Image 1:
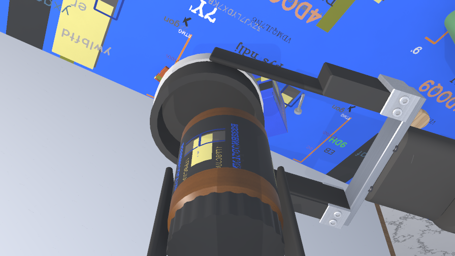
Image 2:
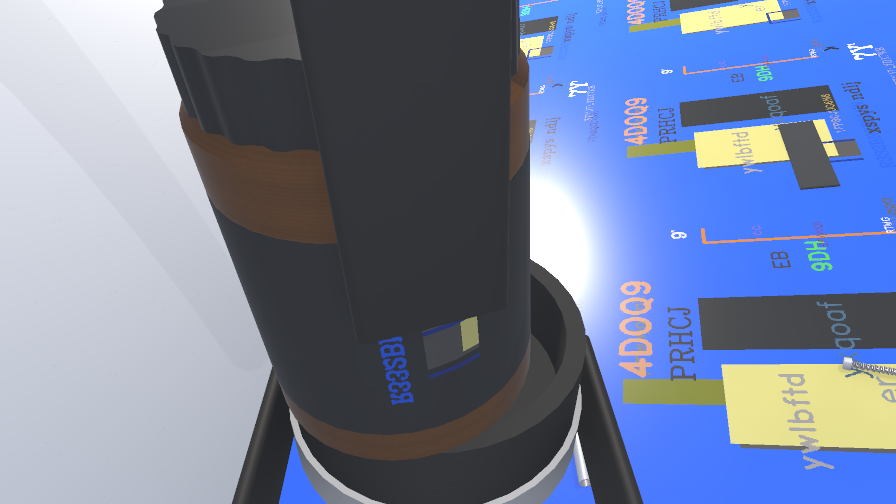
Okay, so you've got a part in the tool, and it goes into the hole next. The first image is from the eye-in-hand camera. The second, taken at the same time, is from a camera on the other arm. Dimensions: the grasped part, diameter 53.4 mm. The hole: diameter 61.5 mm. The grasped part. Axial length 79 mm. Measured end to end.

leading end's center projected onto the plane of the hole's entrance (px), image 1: [224, 140]
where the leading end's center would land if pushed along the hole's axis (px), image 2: [407, 366]
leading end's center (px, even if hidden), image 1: [224, 142]
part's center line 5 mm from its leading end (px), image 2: [403, 341]
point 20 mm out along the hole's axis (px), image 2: [433, 259]
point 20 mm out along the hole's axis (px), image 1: [206, 144]
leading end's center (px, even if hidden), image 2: [406, 357]
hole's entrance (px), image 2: [434, 325]
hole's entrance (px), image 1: [207, 127]
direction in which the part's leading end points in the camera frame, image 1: [-0.01, -0.56, 0.83]
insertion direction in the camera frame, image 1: [-0.01, -0.49, 0.87]
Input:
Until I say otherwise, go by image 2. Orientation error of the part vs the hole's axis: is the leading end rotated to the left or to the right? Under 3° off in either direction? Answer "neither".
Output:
right
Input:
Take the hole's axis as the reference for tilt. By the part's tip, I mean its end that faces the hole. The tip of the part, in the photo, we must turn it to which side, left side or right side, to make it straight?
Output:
left
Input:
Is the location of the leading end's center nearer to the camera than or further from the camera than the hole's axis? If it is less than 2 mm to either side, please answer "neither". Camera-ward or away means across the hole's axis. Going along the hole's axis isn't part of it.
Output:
nearer
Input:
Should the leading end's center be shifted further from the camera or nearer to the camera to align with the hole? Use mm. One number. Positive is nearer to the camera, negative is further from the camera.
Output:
-12.5
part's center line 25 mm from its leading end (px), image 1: [224, 169]
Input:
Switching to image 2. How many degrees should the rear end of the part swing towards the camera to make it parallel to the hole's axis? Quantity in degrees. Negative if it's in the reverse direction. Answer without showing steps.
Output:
-1
